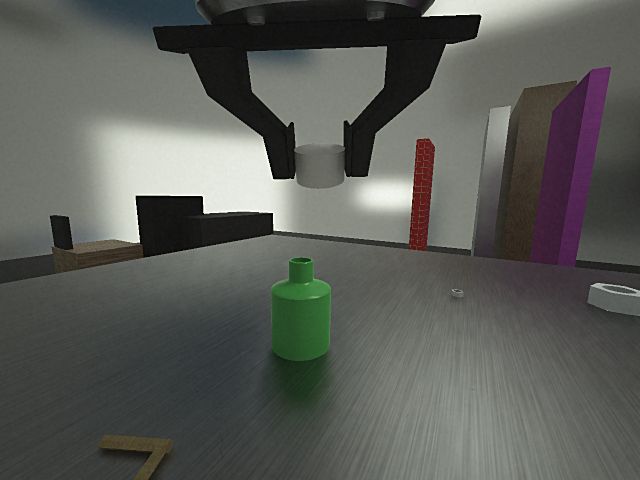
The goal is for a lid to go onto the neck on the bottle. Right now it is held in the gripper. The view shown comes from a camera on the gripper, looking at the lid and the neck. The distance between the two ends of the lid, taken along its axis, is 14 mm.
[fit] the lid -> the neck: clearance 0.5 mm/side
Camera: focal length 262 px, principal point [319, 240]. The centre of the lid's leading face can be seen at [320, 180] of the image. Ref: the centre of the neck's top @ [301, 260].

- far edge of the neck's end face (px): [301, 257]
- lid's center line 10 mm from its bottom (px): [319, 157]
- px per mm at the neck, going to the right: 1.6
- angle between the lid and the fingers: 0°
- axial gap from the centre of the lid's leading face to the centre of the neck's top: 46.4 mm
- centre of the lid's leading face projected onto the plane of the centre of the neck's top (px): [318, 280]

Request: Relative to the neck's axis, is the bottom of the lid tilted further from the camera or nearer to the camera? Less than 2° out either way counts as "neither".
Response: further

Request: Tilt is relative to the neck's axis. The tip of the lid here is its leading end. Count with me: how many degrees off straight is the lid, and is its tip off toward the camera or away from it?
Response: 22 degrees, away from the camera.

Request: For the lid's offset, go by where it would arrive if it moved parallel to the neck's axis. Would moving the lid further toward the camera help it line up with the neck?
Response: No

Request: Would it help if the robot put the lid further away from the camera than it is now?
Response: Yes
